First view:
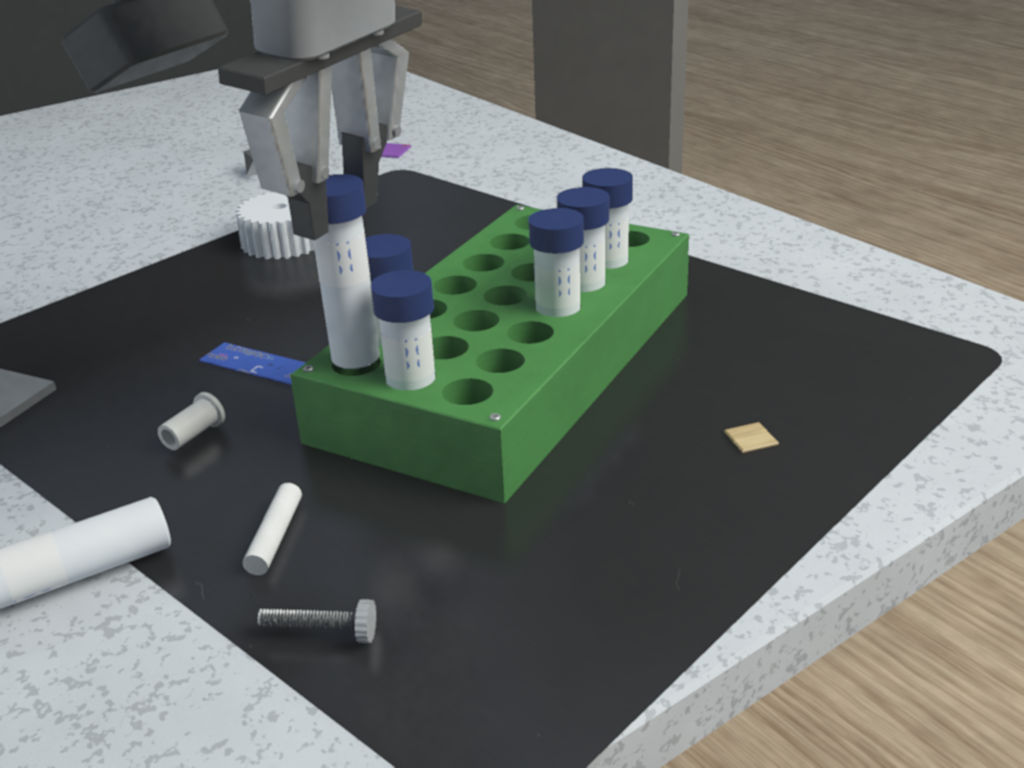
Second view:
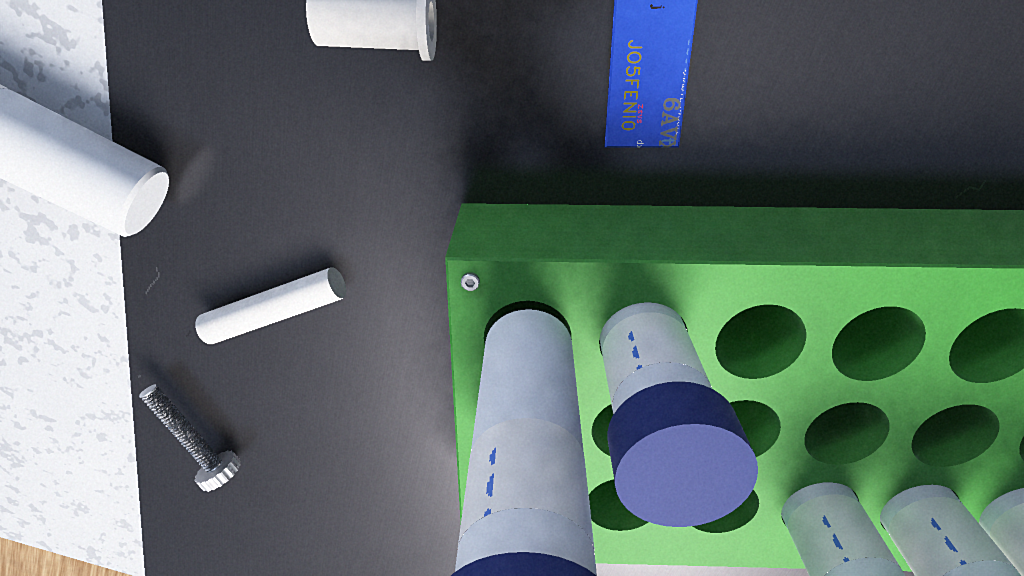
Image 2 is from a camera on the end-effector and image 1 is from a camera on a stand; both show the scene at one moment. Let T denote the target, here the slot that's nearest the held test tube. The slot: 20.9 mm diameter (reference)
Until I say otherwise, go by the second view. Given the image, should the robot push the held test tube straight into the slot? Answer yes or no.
Yes. It's lined up and straight, so guide it straight in.
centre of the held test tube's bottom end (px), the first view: [356, 358]
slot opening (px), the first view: [356, 363]
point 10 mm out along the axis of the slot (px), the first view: [353, 342]
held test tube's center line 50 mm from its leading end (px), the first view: [340, 249]
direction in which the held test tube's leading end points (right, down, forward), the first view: [0.05, 0.86, 0.51]
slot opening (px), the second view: [527, 339]
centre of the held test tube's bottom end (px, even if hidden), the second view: [528, 345]
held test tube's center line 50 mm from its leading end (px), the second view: [526, 517]
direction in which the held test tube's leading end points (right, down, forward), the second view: [0.03, -0.46, 0.89]
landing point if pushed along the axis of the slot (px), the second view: [528, 339]
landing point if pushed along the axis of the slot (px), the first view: [356, 363]
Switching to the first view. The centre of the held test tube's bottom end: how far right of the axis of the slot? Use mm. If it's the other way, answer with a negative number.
0.2
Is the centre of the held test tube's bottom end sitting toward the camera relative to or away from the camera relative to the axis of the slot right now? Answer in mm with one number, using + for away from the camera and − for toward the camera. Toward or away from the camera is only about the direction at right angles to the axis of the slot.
0.2
